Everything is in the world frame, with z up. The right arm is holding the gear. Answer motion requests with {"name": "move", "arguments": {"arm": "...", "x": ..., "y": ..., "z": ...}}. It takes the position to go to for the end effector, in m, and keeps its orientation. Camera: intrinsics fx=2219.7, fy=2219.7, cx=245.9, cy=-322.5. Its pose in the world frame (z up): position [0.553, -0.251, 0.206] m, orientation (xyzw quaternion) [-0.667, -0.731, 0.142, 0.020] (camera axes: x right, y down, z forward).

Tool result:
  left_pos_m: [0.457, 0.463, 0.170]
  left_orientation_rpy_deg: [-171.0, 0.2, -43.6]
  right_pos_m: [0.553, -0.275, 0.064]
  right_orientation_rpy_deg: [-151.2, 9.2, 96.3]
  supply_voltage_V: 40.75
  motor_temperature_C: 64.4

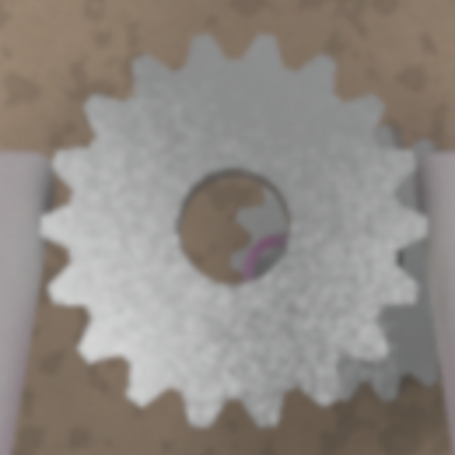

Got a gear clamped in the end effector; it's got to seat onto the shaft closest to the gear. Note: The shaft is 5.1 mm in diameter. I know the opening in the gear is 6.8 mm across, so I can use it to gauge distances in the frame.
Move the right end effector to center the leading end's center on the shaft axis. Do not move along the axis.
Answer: {"name": "move", "arguments": {"arm": "right", "x": 0.555, "y": -0.272, "z": 0.064}}
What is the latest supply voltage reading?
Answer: 40.75 V
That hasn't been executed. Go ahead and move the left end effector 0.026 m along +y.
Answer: {"name": "move", "arguments": {"arm": "left", "x": 0.457, "y": 0.489, "z": 0.170}}
